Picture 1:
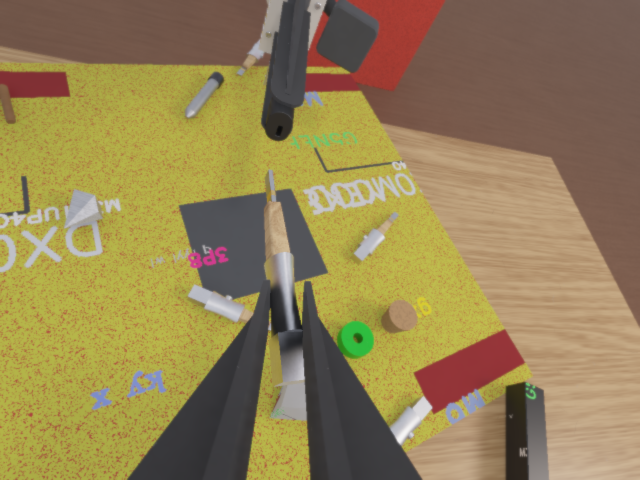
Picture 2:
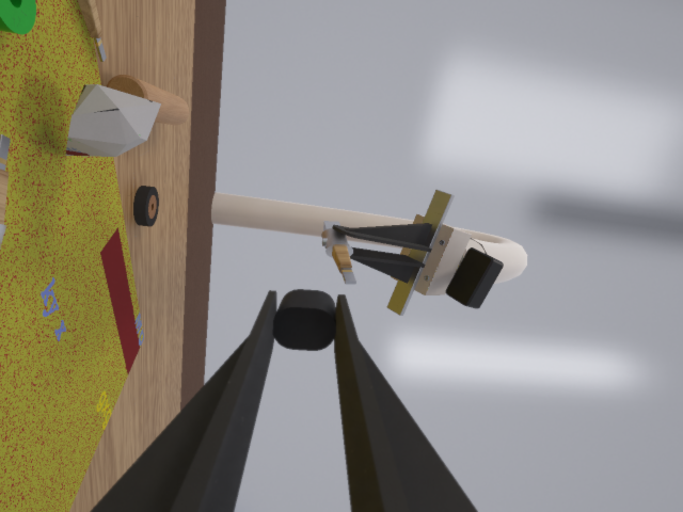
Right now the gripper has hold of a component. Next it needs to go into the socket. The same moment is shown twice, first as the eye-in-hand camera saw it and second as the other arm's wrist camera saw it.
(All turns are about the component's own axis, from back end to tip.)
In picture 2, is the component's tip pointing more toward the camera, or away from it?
Toward
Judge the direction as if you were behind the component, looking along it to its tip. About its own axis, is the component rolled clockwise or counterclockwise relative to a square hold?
Clockwise
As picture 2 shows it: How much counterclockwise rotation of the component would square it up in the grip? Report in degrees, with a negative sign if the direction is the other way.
-18.2
